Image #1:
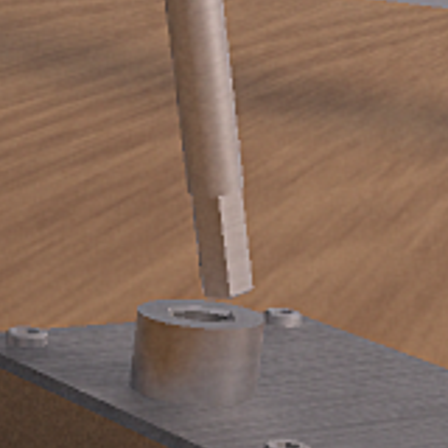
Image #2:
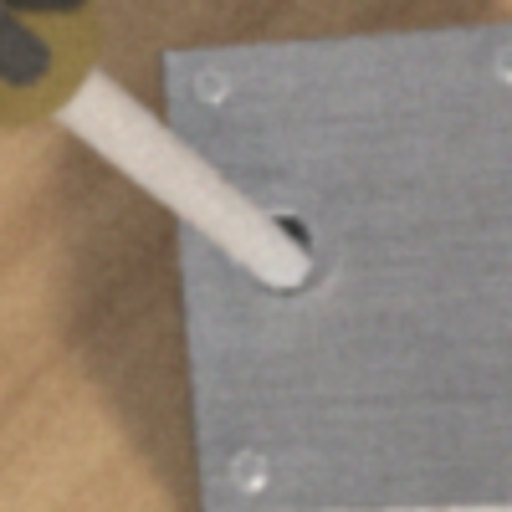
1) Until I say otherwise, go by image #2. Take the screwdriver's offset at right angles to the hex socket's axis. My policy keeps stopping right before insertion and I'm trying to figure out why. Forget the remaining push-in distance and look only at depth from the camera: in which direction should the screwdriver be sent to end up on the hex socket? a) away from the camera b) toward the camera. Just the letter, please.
a

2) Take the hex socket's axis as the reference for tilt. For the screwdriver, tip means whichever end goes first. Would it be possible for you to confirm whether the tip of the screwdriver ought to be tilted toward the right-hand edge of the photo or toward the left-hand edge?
It ought to be tilted toward the left-hand edge.

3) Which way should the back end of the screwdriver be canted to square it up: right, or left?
It should be canted right.

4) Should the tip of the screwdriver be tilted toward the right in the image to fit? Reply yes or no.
no
